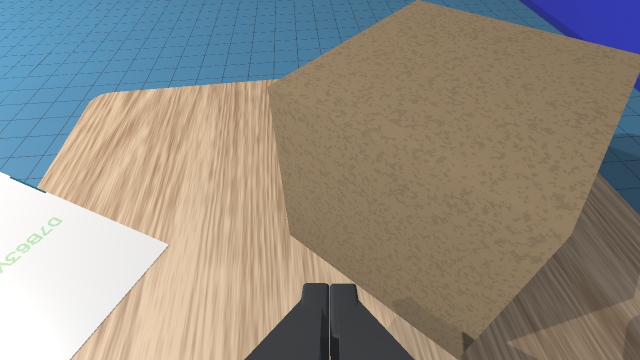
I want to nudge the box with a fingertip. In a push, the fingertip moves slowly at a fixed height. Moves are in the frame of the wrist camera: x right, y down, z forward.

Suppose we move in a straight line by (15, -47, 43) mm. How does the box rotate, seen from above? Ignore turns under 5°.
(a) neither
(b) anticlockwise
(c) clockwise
c

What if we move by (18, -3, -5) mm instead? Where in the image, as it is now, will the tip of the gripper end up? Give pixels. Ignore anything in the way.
(391, 304)

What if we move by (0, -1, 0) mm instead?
(329, 305)
